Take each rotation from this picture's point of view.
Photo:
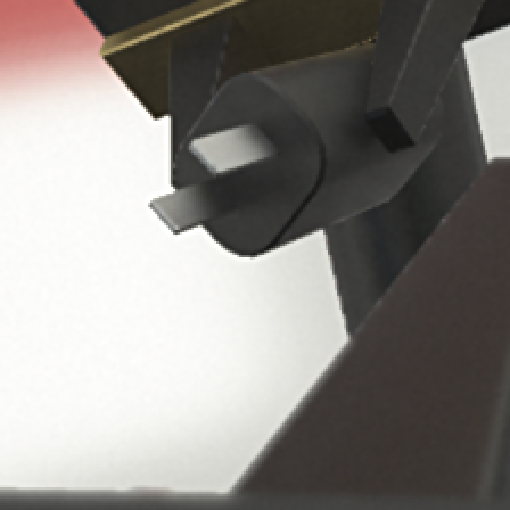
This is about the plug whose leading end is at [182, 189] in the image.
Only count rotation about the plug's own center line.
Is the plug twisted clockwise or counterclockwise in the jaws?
Counterclockwise
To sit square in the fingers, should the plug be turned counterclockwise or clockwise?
Clockwise
